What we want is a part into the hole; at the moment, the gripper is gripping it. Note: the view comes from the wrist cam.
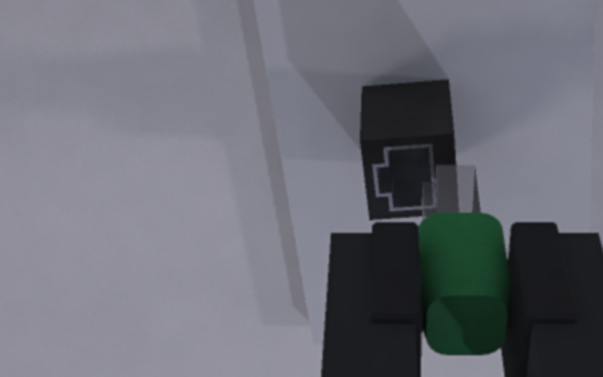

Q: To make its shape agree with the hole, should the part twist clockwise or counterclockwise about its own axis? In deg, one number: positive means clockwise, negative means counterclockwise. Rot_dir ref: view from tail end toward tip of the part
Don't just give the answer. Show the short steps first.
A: Across its tip, its midline runs from [428, 193] to [479, 193]
Matched to the hole, that would run from [428, 194] to [479, 191]
So it's rolled about 5° clockwise
Final answer: -5

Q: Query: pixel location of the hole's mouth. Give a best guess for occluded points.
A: [410, 178]

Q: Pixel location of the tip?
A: [454, 193]

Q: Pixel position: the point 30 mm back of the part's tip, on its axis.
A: [464, 305]

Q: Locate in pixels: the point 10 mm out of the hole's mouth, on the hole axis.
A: [411, 210]

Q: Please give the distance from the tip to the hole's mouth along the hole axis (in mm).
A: 4.8 mm

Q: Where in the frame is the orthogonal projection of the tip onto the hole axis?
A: [411, 193]

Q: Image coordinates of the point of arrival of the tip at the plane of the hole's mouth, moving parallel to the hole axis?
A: [452, 177]
